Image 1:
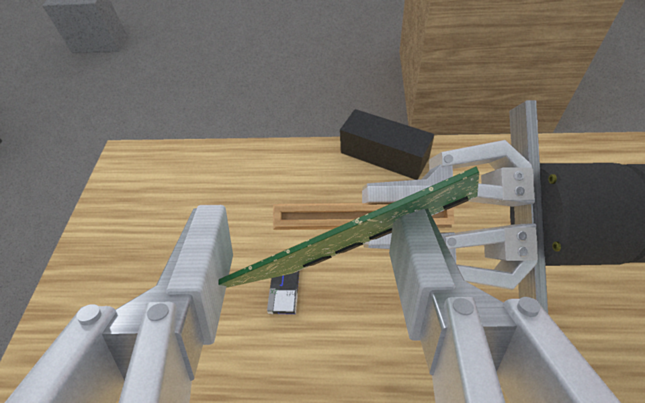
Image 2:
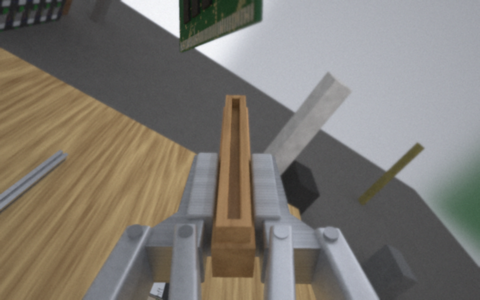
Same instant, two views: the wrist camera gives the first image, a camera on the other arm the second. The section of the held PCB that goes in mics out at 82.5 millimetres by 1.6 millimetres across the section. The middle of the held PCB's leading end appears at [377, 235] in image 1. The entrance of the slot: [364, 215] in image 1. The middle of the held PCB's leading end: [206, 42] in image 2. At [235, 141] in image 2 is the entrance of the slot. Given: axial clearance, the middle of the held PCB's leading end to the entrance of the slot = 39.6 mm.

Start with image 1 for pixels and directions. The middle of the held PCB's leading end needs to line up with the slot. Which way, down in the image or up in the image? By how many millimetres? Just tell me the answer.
up, 10.4 mm
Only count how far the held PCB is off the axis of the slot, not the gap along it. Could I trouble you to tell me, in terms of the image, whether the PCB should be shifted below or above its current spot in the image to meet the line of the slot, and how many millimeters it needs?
Above, 10.4 mm
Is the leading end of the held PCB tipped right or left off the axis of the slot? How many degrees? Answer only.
right, 22 degrees
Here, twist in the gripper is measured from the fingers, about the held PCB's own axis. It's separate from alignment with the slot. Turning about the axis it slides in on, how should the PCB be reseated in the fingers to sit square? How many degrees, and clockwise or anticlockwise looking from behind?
21 degrees clockwise
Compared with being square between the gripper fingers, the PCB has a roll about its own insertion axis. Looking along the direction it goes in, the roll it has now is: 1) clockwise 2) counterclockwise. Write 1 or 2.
2
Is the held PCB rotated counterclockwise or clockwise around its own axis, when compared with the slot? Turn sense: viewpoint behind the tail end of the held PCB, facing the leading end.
counterclockwise
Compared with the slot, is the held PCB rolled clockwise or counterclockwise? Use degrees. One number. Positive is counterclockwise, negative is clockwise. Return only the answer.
22
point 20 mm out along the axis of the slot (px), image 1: [370, 213]
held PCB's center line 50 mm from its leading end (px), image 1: [339, 236]
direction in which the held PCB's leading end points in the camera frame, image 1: [0.35, 0.07, 0.93]
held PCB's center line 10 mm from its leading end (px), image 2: [206, 11]
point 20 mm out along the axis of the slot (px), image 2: [235, 96]
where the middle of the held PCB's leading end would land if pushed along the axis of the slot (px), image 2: [210, 140]
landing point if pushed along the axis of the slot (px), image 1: [365, 235]
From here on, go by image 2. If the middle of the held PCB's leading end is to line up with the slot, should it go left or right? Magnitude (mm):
right, 10.4 mm
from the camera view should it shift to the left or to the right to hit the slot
to the right
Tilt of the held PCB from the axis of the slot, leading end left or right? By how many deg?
left, 1 degree
